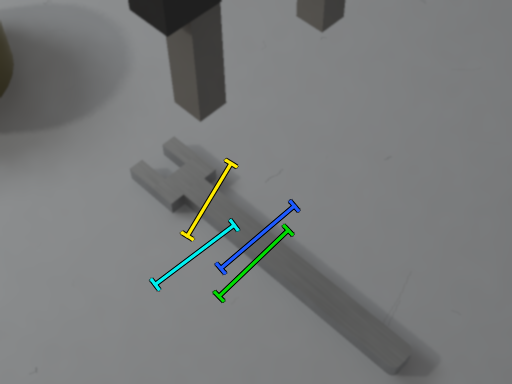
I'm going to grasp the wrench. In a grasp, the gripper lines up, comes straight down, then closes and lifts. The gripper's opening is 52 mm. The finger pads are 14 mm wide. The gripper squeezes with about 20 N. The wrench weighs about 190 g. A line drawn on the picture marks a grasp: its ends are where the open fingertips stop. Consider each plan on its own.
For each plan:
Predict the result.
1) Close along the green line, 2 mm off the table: It's held firmly, and lifts cleanly.
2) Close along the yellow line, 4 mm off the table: It's held firmly, and lifts cleanly.
